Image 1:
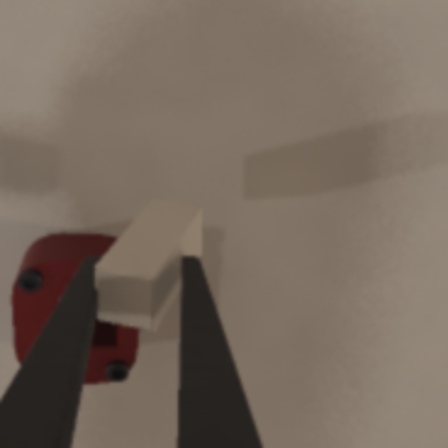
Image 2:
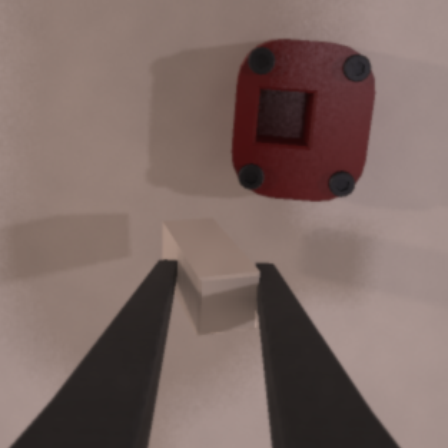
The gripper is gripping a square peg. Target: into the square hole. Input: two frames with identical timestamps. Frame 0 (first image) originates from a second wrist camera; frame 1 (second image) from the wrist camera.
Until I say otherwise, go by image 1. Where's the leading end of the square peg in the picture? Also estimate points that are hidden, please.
[178, 224]
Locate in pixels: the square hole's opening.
[92, 328]
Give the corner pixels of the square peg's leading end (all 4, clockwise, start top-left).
[155, 200], [200, 207], [200, 249], [156, 242]
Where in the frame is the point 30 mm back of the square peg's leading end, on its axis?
[133, 287]
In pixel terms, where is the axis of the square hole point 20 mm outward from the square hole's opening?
[83, 379]
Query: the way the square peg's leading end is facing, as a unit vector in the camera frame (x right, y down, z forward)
[0.31, -0.32, 0.90]
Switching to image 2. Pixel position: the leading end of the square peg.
[186, 242]
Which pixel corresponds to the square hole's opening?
[284, 118]
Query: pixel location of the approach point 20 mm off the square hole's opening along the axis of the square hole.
[291, 131]
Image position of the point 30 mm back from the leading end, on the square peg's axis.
[221, 293]
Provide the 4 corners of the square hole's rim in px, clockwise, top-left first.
[260, 89], [314, 93], [308, 147], [255, 142]
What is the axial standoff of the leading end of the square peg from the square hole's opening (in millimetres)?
2 mm
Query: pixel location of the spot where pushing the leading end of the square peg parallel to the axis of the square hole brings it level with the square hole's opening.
[187, 239]
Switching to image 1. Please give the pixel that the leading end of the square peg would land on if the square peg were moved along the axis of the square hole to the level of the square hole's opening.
[178, 220]
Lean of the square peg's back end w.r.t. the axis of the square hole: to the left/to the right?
left
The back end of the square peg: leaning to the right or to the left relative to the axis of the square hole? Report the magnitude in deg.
left, 19.2 degrees
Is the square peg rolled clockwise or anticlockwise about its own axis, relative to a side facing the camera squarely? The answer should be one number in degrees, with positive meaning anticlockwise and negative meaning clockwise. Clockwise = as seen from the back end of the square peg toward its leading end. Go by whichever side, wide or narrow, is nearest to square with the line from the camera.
31.4
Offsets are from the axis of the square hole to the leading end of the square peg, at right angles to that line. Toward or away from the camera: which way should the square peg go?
Away from the camera
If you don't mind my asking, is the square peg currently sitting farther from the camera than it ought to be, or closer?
closer
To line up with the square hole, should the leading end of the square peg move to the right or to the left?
left
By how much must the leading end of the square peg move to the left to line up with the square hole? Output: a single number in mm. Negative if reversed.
20
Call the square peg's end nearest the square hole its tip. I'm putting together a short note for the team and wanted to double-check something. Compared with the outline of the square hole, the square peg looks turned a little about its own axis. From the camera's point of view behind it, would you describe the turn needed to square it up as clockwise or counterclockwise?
Clockwise
